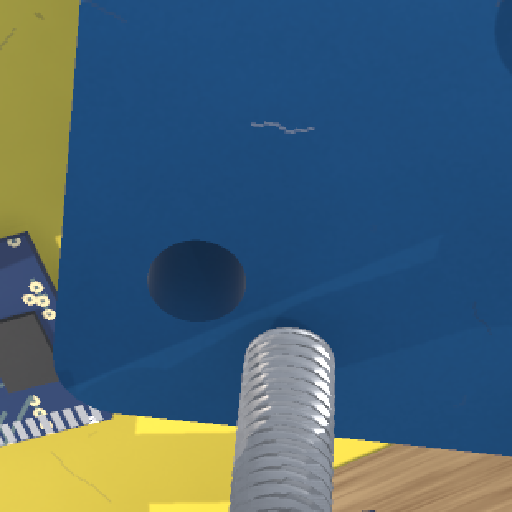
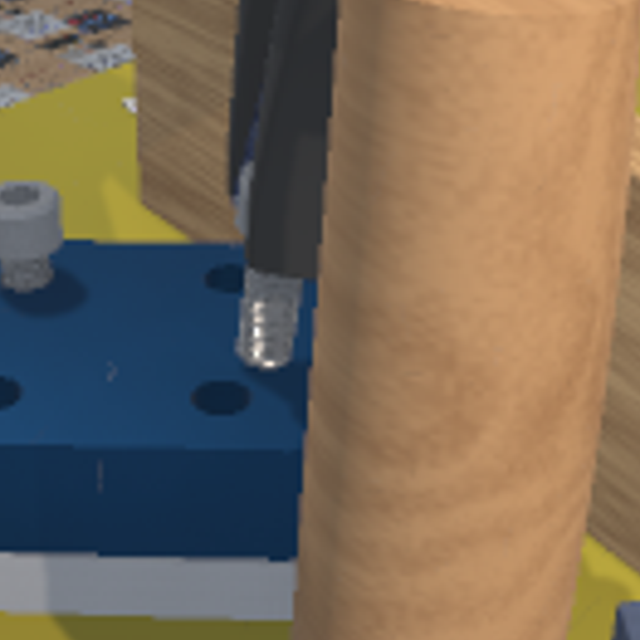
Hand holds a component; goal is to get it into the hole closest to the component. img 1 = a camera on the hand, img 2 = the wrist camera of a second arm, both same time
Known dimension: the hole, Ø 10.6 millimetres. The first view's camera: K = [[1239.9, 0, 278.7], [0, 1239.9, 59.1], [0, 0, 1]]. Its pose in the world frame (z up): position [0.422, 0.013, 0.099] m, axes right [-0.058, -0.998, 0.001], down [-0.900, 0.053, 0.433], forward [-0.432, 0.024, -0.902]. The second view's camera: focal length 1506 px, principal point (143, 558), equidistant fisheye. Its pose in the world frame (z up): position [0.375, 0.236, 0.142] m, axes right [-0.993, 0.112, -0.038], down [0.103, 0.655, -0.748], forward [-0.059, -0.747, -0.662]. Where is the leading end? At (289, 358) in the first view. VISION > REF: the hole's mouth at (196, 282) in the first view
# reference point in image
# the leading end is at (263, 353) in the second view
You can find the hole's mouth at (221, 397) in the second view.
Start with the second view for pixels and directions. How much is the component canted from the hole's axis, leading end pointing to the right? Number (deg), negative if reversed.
-6
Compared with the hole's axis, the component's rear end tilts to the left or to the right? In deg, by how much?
Right, 6°
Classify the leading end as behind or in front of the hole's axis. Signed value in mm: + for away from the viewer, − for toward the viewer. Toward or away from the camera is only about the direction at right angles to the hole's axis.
10.8
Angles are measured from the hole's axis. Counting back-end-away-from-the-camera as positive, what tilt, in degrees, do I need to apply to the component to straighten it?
2 degrees
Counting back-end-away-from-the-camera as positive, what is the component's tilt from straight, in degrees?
-2 degrees
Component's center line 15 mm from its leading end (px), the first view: (283, 469)
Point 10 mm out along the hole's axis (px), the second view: (221, 349)
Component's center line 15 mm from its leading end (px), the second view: (273, 283)
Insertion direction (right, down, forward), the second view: [0.04, 0.75, 0.66]
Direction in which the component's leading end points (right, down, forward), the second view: [-0.06, 0.72, 0.70]
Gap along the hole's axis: 2.1 mm
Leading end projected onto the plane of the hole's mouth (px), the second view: (263, 362)
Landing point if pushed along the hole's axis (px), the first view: (289, 346)
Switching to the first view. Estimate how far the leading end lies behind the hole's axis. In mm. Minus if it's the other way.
8.1
